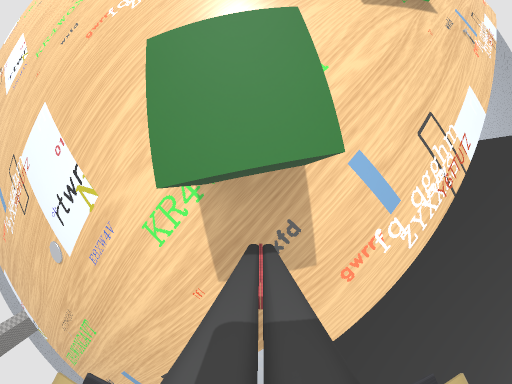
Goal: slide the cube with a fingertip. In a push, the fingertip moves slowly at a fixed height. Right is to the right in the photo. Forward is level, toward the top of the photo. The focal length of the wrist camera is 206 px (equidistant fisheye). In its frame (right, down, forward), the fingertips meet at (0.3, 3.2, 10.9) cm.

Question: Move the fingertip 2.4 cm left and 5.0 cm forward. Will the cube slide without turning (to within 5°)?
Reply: No.

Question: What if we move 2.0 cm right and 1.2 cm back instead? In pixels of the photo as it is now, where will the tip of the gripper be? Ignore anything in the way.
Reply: (295, 269)

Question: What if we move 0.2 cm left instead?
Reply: (257, 250)
